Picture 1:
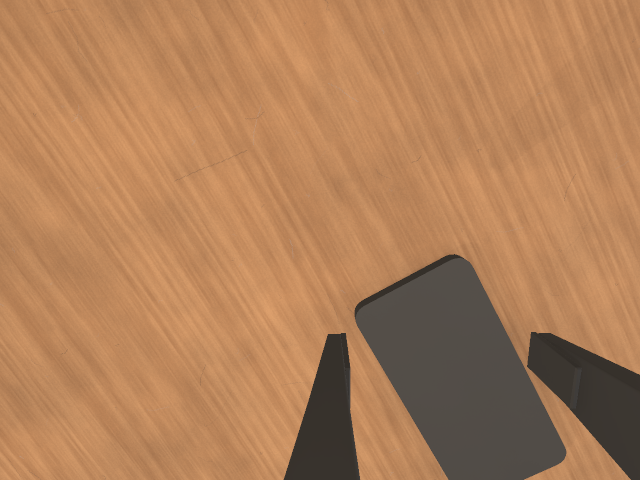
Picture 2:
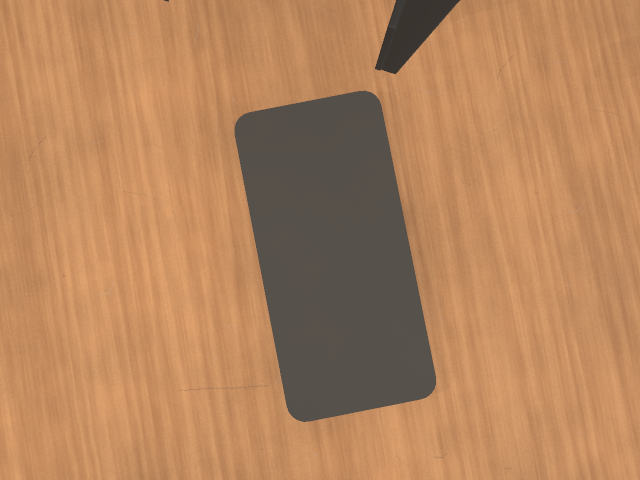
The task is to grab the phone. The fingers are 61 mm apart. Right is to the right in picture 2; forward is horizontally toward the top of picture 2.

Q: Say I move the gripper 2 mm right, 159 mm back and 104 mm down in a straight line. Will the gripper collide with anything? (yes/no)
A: yes
